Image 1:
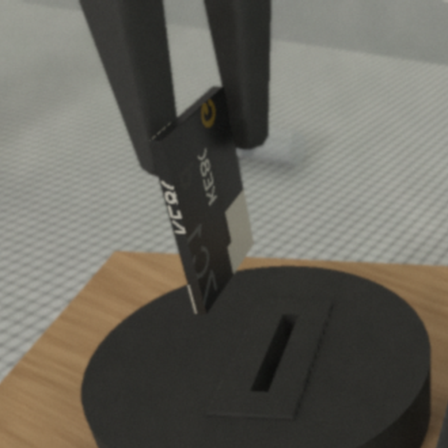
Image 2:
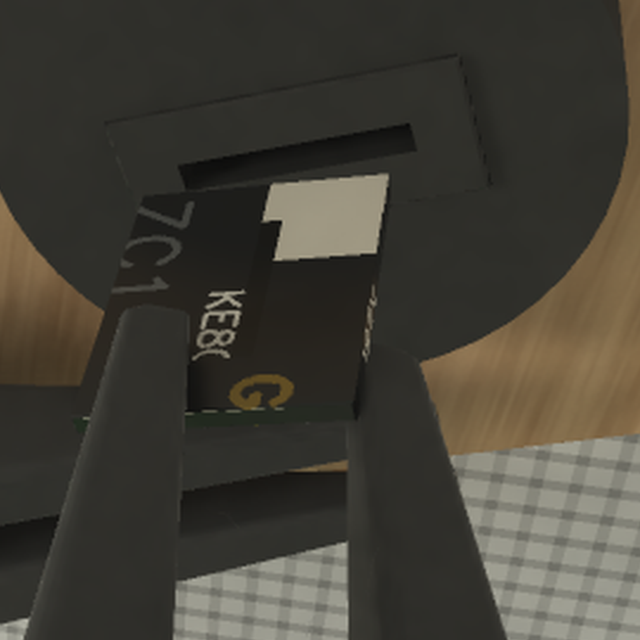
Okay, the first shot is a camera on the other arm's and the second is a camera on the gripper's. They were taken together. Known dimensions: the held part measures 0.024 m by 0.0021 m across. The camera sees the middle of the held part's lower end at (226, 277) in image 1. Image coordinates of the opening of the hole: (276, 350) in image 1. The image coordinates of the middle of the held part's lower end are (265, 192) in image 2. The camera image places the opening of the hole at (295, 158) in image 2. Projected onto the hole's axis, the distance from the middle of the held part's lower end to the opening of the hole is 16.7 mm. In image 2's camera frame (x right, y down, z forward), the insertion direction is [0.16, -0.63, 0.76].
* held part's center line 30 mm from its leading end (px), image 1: (192, 123)
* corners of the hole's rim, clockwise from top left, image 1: (282, 314), (298, 314), (268, 392), (249, 391)
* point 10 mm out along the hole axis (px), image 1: (269, 309)
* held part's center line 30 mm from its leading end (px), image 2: (214, 402)
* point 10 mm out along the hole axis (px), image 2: (285, 213)
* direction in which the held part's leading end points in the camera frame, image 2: [0.19, -0.63, 0.75]
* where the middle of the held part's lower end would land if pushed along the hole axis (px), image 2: (283, 99)
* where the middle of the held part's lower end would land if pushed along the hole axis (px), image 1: (241, 346)
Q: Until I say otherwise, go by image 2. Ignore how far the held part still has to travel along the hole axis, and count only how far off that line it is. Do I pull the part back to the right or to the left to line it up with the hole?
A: right
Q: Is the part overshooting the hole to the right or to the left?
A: left
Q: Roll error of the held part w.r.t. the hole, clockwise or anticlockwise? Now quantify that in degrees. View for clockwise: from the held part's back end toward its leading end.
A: clockwise, 4°
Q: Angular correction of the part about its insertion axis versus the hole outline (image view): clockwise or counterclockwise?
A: counterclockwise
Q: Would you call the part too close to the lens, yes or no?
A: Yes
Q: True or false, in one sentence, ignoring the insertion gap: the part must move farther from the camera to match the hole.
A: True, it must move farther from the camera.
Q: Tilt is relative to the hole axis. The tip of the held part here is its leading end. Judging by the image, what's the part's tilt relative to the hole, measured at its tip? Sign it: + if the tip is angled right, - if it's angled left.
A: 2°
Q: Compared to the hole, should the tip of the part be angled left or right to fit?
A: Left.
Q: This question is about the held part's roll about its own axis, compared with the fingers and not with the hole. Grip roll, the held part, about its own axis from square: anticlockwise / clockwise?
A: anticlockwise
